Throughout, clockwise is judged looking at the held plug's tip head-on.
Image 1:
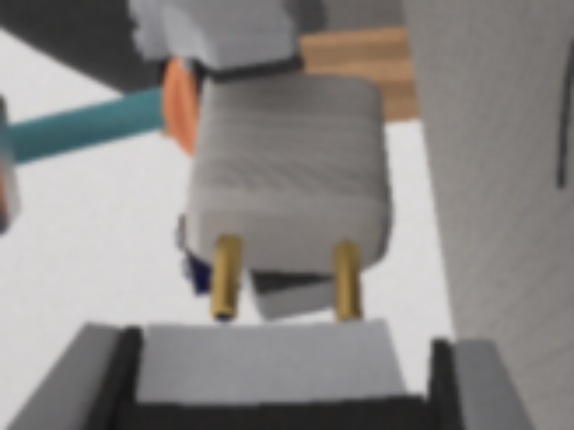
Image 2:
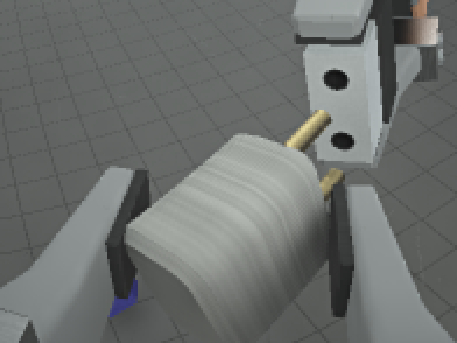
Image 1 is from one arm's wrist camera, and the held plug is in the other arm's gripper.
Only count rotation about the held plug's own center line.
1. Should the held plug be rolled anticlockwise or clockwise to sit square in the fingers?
anticlockwise

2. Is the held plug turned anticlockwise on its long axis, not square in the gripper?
no
